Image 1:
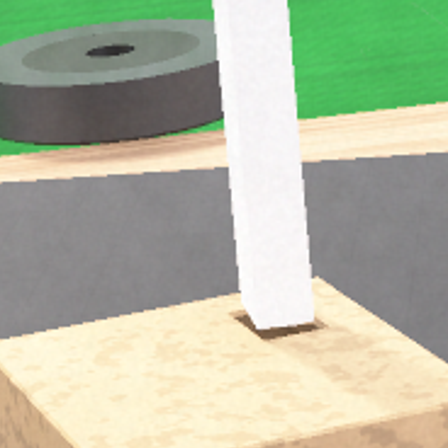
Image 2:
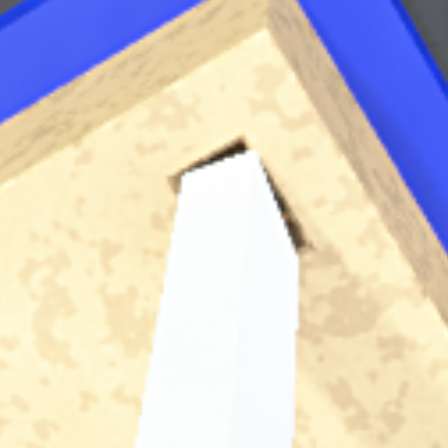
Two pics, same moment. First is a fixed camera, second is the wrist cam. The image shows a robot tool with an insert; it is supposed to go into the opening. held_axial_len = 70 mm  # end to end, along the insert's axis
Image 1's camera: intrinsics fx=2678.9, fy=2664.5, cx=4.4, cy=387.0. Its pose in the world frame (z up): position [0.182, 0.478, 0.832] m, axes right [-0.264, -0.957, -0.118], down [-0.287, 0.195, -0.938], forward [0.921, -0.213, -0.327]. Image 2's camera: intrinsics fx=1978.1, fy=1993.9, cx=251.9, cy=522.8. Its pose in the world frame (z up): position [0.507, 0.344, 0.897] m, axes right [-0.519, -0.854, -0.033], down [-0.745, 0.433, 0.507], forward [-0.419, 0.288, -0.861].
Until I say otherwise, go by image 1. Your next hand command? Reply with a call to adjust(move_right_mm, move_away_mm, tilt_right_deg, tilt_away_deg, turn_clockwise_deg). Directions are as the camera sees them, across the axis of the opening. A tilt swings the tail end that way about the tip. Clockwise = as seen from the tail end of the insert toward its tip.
adjust(-0.1, 0.0, 0, 0, -11)
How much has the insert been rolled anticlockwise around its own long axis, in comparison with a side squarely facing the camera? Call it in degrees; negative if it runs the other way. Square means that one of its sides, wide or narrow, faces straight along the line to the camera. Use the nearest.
9
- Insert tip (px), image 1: [277, 313]
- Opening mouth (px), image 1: [277, 319]
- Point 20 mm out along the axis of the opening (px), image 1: [262, 150]
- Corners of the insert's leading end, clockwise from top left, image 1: [241, 303], [297, 296], [314, 323], [257, 331]
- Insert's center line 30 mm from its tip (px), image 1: [254, 55]
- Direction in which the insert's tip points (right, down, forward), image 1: [0.12, 0.94, 0.33]
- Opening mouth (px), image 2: [241, 213]
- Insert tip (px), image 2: [241, 217]
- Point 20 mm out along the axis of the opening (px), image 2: [231, 311]
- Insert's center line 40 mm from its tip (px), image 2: [219, 438]
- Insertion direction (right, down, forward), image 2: [0.03, -0.51, 0.86]
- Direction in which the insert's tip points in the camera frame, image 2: [0.03, -0.51, 0.86]
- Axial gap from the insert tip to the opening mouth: 1 mm
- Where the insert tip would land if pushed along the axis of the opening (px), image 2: [242, 213]
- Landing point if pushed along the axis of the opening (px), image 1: [278, 319]
